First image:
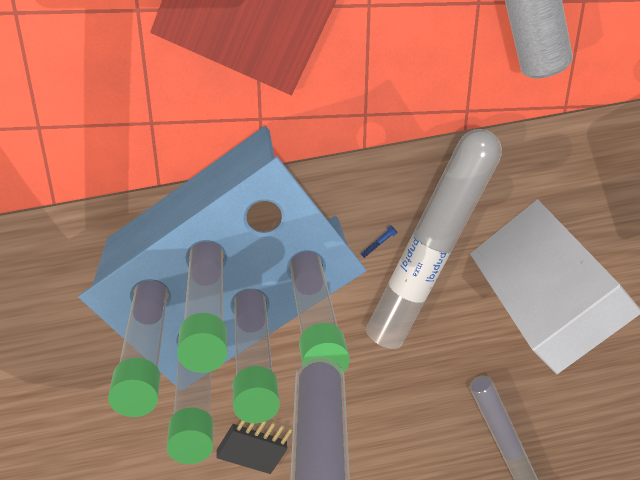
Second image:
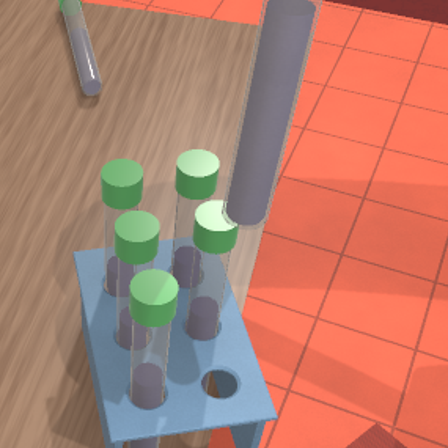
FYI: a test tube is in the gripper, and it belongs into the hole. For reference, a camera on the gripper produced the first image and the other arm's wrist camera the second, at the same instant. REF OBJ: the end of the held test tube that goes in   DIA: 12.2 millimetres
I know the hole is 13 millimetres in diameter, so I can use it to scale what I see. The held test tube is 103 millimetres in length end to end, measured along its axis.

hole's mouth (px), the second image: (219, 382)
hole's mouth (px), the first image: (264, 218)
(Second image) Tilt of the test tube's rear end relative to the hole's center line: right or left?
right
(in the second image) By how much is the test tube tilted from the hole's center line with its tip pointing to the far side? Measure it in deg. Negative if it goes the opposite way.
-7
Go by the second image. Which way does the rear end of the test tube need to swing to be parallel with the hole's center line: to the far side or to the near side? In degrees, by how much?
near side, 7 degrees
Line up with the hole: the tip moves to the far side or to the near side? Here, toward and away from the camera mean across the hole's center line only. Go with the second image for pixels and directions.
far side
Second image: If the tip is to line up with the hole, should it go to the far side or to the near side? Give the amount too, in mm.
far side, 8.9 mm
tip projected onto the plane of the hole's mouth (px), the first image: (289, 217)
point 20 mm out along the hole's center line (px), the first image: (267, 244)
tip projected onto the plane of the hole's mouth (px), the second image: (210, 401)
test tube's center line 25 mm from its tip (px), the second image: (262, 135)
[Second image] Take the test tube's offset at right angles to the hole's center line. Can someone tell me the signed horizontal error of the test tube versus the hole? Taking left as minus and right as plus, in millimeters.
-1.9 mm
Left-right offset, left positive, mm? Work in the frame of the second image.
1.9 mm
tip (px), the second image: (244, 217)
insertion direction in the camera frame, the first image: [-0.12, -0.47, 0.87]
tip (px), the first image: (320, 374)
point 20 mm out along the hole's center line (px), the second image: (226, 348)
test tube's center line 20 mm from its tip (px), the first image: (320, 432)
